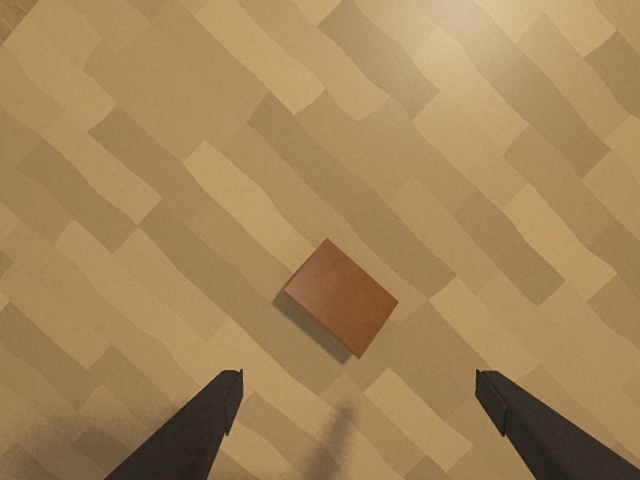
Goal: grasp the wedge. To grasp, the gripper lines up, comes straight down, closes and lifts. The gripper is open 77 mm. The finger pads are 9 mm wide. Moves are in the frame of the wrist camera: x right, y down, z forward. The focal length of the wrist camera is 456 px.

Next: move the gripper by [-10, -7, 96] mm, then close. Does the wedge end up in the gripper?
No.
